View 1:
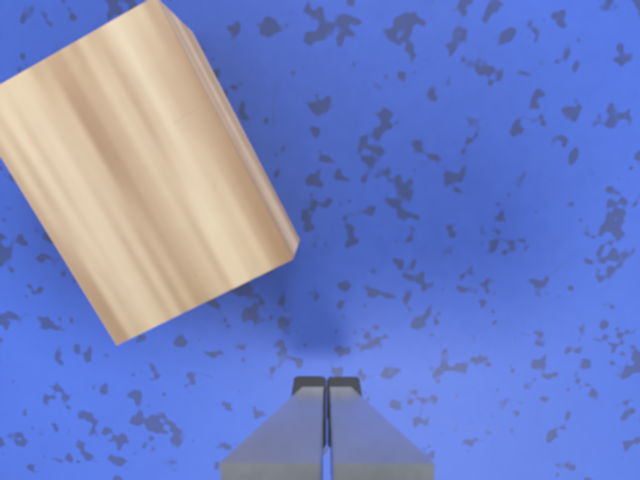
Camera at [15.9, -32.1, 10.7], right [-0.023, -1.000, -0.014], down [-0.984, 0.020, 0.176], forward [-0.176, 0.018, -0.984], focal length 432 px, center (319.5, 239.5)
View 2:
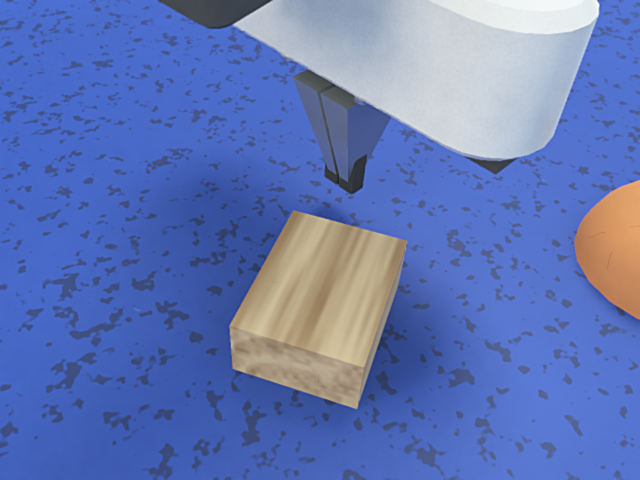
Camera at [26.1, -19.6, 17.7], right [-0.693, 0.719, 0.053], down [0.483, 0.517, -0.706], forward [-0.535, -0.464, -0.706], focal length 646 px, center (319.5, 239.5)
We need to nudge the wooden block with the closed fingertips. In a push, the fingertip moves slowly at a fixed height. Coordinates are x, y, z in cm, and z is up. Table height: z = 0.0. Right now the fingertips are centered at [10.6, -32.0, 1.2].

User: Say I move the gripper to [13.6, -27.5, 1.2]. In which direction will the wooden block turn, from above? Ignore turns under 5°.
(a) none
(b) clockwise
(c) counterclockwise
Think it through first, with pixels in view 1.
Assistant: The push goes from [326, 389] to [124, 267].
In view 1, it goes mostly left.
The center of mass is at [156, 180].
The push's line passes below the center of mass.
Pushing left, below the center of mass, turns it clockwise.
Answer: b

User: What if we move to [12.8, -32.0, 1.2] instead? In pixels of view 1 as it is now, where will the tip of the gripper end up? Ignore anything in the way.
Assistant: [324, 299]

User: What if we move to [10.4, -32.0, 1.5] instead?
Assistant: [326, 403]

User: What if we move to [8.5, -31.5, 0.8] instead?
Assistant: [310, 456]
